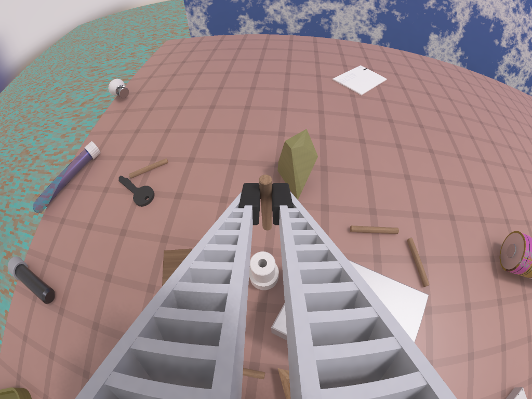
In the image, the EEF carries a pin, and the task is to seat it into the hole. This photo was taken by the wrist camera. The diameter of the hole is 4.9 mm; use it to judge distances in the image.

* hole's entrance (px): [262, 263]
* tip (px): [267, 226]
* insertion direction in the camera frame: [0.03, 0.54, 0.84]
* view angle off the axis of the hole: 19°
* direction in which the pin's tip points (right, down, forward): [0.02, 0.55, 0.84]
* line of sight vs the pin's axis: 27°
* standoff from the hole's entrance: 23.6 mm
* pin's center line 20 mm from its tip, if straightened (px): [266, 203]
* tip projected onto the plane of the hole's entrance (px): [268, 246]
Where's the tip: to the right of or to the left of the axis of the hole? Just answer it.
right
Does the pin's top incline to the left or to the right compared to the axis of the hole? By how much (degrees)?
0°
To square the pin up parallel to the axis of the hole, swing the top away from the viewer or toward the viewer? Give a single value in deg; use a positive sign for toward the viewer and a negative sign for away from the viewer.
0
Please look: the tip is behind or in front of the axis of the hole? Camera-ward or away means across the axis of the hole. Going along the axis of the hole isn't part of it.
behind
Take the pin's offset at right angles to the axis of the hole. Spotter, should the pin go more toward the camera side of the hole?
Yes
